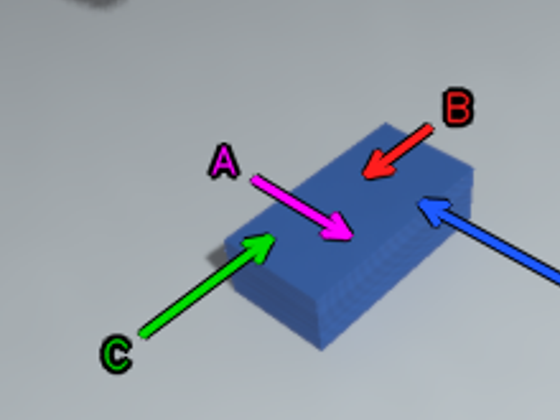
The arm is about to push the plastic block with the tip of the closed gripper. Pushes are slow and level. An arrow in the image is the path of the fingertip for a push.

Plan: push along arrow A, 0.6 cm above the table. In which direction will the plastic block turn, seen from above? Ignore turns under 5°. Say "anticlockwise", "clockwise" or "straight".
straight
